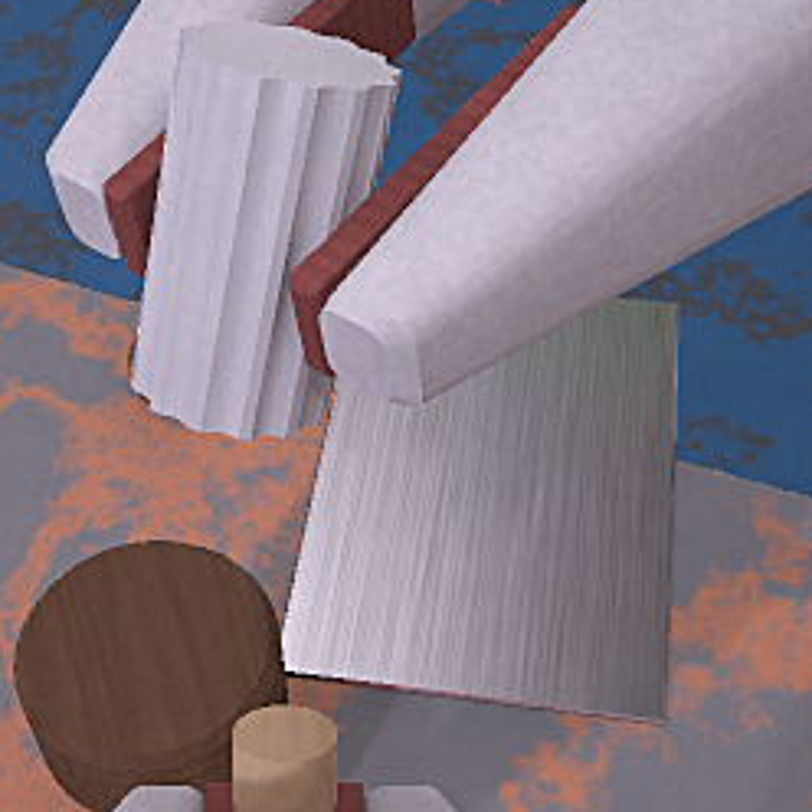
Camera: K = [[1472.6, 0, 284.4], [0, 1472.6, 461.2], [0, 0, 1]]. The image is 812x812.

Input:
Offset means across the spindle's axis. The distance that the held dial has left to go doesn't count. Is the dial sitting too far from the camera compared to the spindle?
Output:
Yes
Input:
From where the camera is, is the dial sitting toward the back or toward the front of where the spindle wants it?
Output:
back
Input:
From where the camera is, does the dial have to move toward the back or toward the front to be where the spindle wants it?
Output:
front
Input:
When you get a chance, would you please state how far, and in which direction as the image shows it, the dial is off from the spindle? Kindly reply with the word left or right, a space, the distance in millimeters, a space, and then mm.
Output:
left 4 mm
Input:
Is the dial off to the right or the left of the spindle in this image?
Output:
The left
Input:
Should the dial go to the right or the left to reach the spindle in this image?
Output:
The right
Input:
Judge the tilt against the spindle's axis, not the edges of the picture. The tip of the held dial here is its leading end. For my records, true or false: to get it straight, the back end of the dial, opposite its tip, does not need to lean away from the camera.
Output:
False
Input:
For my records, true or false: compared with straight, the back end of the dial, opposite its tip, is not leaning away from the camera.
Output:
True
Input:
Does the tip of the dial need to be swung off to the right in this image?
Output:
Yes.
